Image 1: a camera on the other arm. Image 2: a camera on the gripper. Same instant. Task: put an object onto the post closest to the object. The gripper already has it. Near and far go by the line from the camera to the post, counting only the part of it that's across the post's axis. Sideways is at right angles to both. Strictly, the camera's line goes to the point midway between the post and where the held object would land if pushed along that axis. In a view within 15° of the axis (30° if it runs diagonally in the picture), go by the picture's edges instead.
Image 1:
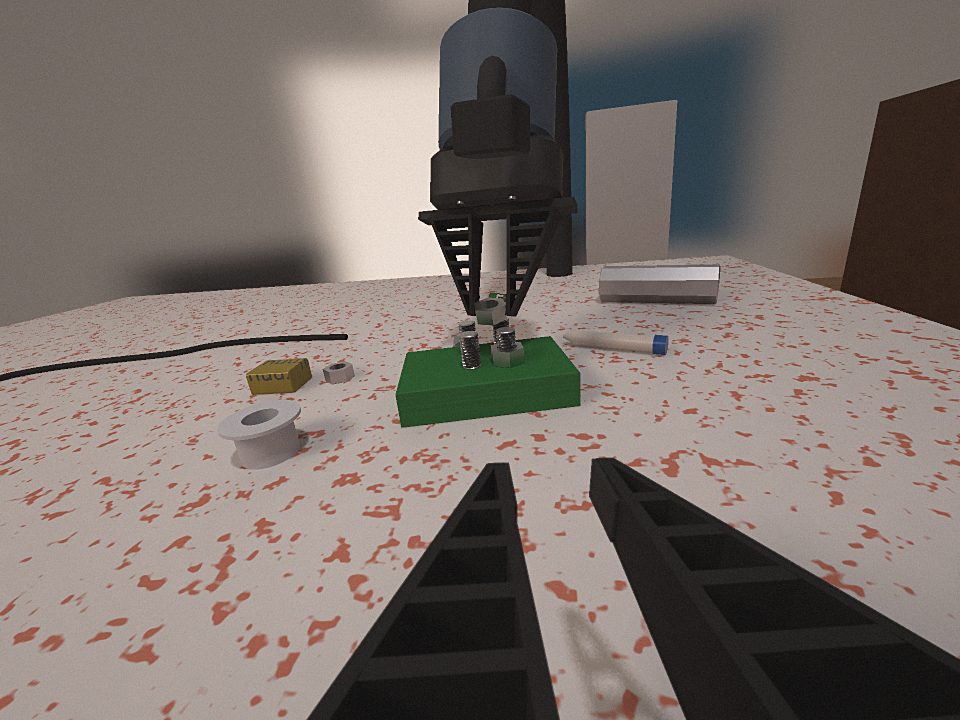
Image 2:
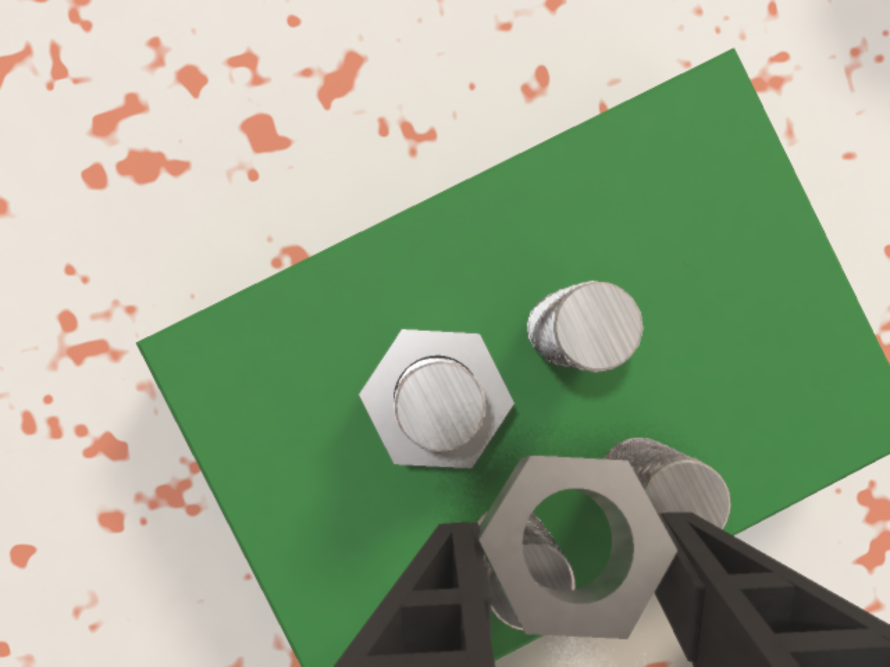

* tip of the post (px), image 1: (500, 318)
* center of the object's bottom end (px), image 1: (491, 318)
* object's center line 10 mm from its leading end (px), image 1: (489, 304)
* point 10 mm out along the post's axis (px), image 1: (499, 304)
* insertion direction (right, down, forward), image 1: [0.09, 0.93, 0.35]
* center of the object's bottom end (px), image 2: (562, 538)
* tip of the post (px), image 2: (530, 586)
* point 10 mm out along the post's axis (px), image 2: (544, 616)
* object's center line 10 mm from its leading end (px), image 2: (577, 545)
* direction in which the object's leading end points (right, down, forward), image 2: [-0.02, 0.20, 0.98]
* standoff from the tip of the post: 2 mm
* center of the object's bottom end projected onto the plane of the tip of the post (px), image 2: (558, 533)
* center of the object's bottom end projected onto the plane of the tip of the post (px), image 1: (491, 321)
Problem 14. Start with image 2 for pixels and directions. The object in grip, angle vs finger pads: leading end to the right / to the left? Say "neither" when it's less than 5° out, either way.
neither
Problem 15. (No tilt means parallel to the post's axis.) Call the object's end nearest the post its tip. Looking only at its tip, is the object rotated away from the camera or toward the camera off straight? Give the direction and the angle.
Away from the camera, 11°
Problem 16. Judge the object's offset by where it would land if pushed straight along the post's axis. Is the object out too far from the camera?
No
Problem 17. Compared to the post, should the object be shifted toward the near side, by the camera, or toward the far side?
Toward the far side, 4 mm.
